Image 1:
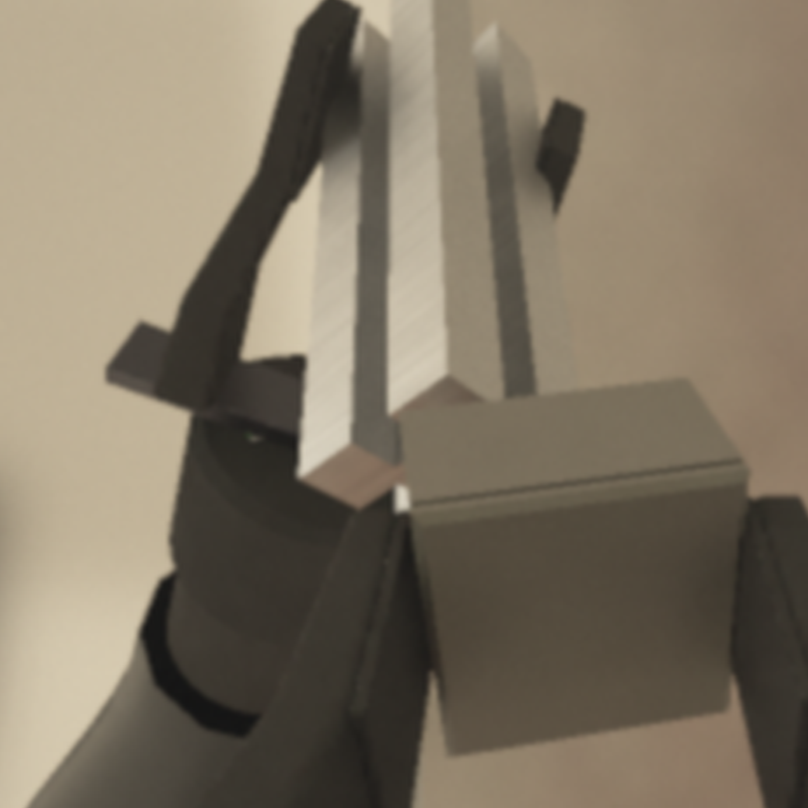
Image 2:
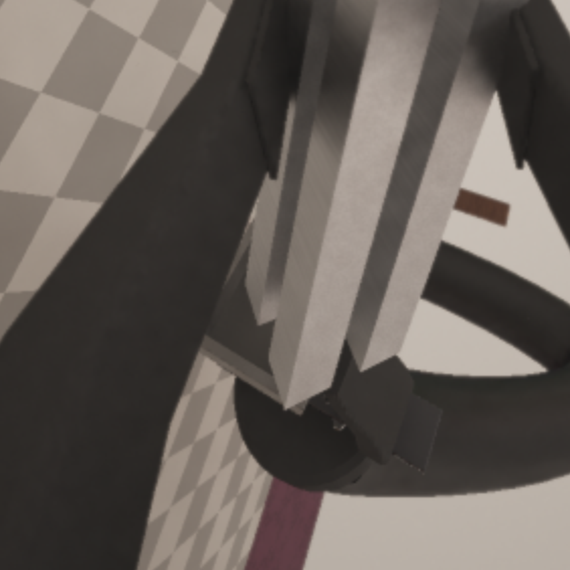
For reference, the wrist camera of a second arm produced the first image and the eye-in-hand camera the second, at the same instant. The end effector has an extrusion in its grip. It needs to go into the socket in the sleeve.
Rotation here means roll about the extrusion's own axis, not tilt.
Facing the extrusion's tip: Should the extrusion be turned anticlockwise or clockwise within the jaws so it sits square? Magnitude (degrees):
28 deg anticlockwise
